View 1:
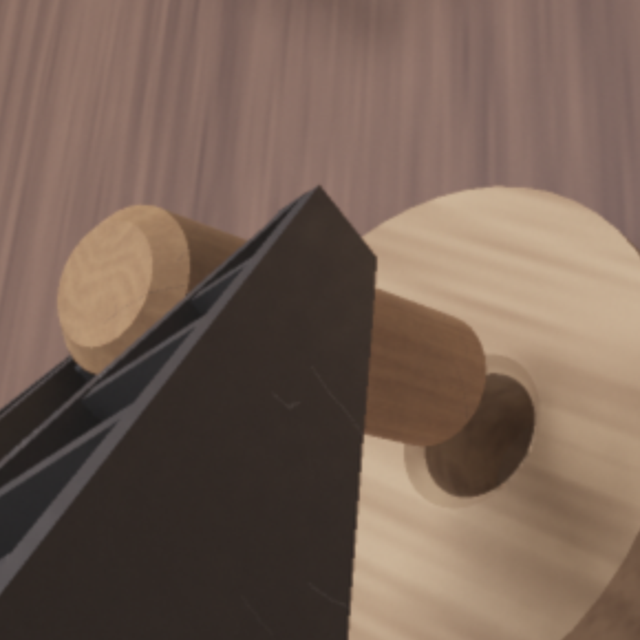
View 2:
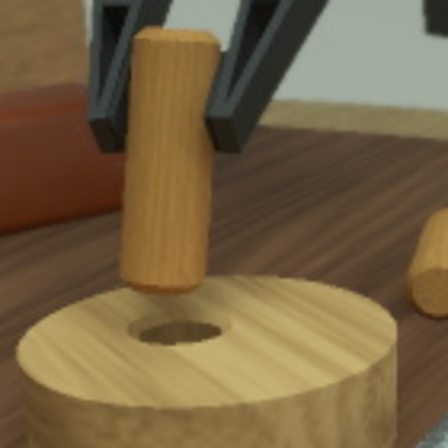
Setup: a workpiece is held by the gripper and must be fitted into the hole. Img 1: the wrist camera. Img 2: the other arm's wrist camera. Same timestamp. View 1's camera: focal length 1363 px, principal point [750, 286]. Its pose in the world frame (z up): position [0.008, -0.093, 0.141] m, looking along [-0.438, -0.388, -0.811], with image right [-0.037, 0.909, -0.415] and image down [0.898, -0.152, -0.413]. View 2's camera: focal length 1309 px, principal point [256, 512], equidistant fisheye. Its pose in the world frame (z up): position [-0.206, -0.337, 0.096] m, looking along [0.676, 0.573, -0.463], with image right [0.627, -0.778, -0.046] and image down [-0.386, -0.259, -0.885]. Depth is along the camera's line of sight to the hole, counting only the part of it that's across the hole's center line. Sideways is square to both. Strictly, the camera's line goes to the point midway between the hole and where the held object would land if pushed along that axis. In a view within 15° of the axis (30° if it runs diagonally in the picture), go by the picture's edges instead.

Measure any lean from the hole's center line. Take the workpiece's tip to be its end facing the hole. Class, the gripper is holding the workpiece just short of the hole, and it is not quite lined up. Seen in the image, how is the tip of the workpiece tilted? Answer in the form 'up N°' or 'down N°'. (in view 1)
up 9°

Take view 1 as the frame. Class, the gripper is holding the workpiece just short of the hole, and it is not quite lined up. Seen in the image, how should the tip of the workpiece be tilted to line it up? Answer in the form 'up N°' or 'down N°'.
down 9°

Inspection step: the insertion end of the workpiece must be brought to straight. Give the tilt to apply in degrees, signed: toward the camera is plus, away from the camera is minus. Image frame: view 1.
5°

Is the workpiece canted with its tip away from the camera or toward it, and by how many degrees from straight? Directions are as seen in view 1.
Tip away from the camera, 5°

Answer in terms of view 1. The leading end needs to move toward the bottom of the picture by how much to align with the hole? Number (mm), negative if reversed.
3
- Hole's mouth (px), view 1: [470, 429]
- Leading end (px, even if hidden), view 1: [441, 383]
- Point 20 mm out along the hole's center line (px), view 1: [359, 366]
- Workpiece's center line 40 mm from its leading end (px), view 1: [155, 298]
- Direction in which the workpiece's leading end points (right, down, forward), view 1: [0.42, 0.25, 0.87]
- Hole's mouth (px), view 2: [179, 326]
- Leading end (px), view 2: [161, 289]
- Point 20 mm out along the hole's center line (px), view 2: [171, 217]
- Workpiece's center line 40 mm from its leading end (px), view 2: [175, 60]
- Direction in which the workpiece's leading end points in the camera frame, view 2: [-0.07, 0.94, 0.34]
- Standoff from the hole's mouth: 8 mm
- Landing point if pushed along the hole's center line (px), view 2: [164, 330]
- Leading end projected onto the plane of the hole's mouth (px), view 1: [480, 406]
